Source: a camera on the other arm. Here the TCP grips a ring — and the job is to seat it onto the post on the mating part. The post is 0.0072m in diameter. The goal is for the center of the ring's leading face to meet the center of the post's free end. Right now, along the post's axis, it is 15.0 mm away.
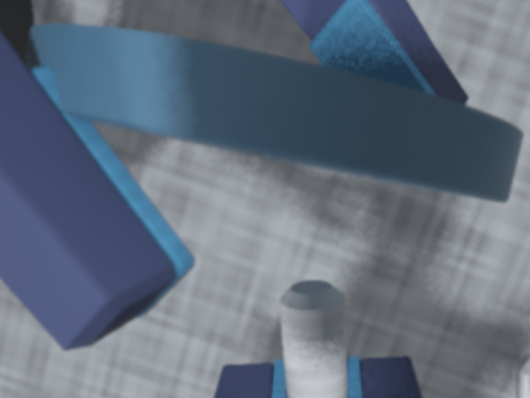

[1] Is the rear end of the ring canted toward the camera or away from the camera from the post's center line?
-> away
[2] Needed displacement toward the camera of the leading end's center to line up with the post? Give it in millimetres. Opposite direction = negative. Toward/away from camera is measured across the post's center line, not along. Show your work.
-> Leading end at [277, 158], post at [311, 286]
Gap along the axis ≈ 15.0 mm
Pushed straight on, it lands at [287, 304]
Its miss has a component of 16.3 px toward the camera
Scale that way ≈ 3.35 px/mm
Offset = 16.3 / 3.35 = 4.9 mm
=> -4.9
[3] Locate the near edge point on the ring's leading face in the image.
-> [285, 158]
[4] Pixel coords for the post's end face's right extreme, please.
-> [331, 285]
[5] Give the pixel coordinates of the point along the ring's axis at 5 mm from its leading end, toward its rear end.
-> [286, 105]
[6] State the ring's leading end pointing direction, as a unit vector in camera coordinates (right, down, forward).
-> [-0.19, 0.97, 0.18]
